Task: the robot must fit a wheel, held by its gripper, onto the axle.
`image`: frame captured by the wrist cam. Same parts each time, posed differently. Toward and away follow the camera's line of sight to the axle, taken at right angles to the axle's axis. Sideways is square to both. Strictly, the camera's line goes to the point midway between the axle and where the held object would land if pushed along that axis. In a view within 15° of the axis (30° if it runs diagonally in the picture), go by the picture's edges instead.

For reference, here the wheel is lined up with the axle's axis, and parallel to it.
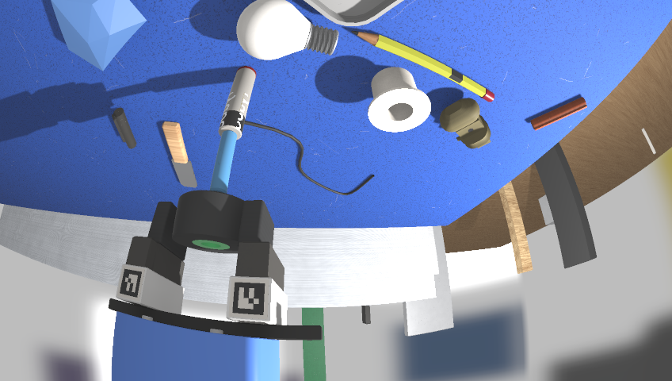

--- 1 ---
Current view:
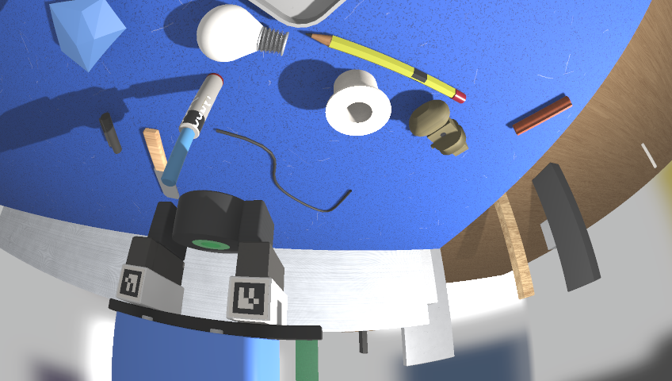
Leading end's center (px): (215, 206)

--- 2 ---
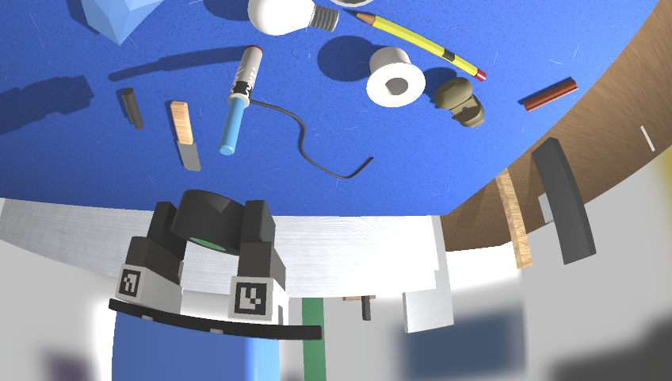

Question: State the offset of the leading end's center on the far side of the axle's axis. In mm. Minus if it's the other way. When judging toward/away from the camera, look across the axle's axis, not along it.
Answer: 1.9
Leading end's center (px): (219, 206)

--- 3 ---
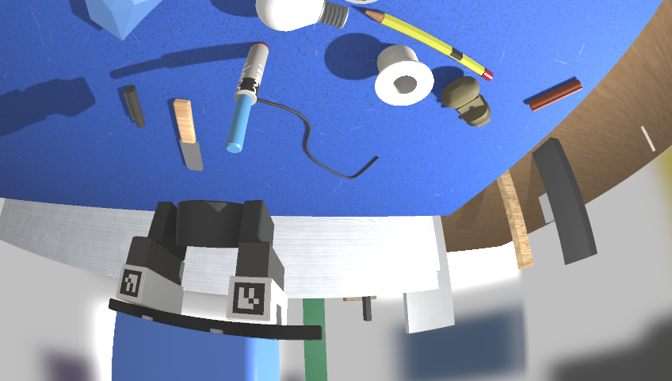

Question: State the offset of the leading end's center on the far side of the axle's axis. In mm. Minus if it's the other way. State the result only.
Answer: 7.5
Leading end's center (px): (215, 205)
